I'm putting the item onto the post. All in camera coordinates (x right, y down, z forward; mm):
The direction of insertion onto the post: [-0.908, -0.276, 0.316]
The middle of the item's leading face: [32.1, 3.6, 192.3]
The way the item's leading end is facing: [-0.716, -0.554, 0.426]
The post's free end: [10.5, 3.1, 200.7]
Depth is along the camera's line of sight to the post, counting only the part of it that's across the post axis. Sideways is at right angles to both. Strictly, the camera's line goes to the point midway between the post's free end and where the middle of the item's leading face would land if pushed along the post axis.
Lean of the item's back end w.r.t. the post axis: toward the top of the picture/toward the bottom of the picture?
Down
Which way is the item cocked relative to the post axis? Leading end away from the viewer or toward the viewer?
Away
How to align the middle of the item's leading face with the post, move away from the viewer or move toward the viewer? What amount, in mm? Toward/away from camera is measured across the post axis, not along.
1.3 mm away
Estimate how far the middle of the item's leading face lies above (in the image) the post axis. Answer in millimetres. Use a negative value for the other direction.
5.9
